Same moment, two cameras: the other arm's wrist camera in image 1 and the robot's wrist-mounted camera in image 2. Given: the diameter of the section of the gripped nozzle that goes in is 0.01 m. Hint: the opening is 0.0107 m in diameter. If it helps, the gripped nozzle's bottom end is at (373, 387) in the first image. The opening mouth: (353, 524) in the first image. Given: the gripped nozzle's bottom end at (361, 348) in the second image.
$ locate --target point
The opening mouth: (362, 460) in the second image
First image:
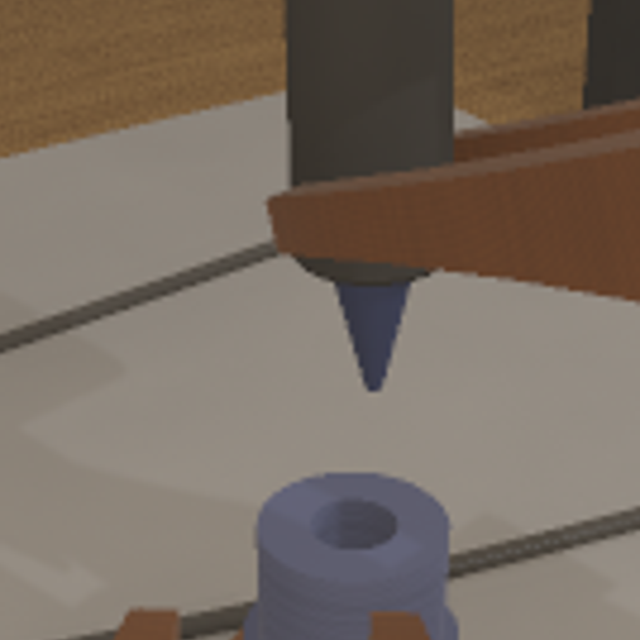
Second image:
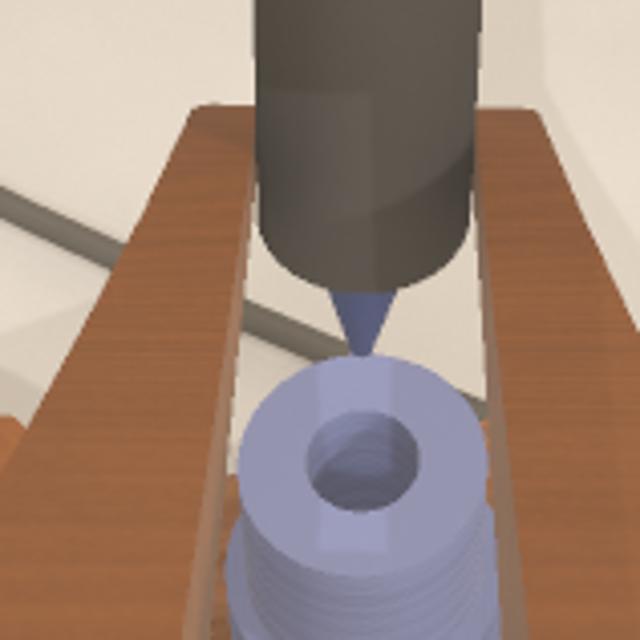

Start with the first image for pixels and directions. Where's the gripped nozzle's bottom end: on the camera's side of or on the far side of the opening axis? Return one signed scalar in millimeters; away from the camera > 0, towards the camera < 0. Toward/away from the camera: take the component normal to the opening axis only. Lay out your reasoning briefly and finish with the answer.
The first image: tip at (373, 387), opening at (353, 524)
The second image: tip at (361, 348), opening at (362, 460)
Let g be the gap along the axis, d the offset away from the first image's camera, and s the offset to the right in the first image
s ≈ 2.0 mm
In the first image it looks 15.6 mm out along the axis: 0.82 g + 0.57 d = 15.6
In the second image it looks 0.2 mm across the axis (right is positive): 0.79 d + 0.62 s = 0.2
Solving: g = 19.9 mm, d = -1.3 mm
=> -1.3

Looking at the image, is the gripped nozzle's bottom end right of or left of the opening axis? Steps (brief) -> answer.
Tip at (373, 387), opening at (353, 524)
Gap along the axis ≈ 20.0 mm
Pushed straight in, it lands at (370, 531)
Its miss has a component of 16.8 px right
Scale that way ≈ 8.31 px/mm
Offset = 16.8 / 8.31 = 2.0 mm
=> Right

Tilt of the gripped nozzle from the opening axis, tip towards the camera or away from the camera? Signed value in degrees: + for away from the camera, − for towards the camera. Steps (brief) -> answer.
If it were straight, the gripped nozzle would be seen about 60° from end-on
It's seen about 64° from end-on
Its top leans 64 - 60 = 4° away from the camera, so its tip points towards the camera
=> -4
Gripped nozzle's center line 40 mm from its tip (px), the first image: (369, 44)
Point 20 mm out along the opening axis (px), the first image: (356, 380)
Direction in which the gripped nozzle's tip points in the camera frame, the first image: [0.02, 0.92, 0.38]
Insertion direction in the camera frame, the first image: [-0.01, 0.90, 0.44]
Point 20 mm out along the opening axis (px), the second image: (358, 325)
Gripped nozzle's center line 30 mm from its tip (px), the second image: (366, 92)
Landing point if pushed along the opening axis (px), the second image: (365, 483)

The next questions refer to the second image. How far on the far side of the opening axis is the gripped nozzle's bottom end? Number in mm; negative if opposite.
-2.4

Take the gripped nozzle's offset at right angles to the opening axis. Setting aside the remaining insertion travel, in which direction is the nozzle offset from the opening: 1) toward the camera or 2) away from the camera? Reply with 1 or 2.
1
